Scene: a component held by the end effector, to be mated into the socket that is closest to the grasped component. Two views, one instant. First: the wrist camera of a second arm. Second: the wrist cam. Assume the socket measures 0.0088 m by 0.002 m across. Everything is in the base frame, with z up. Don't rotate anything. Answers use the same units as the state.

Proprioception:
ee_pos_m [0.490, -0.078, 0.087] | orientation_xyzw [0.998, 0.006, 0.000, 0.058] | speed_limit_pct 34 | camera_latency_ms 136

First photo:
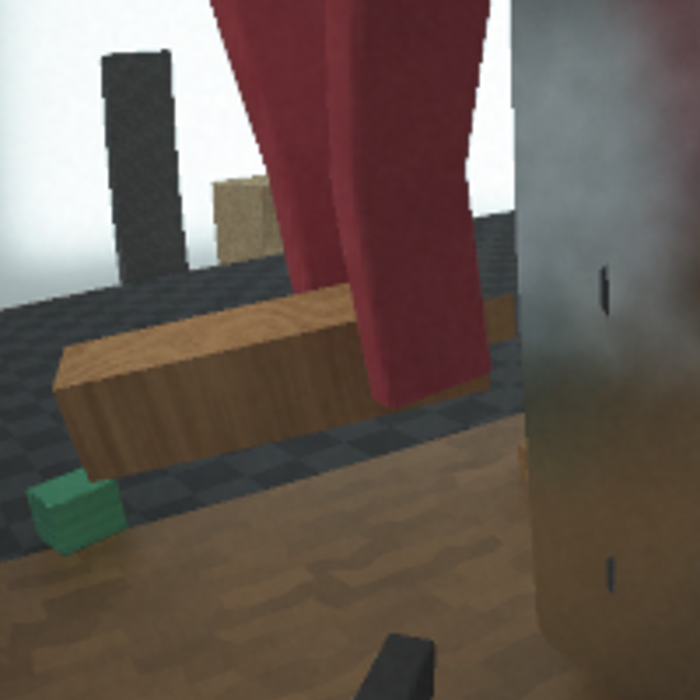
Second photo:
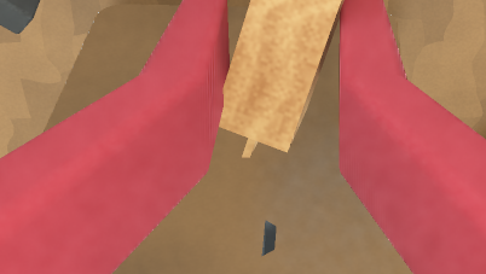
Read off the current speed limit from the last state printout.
34%

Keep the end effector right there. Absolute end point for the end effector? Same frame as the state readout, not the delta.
[0.490, -0.078, 0.087]
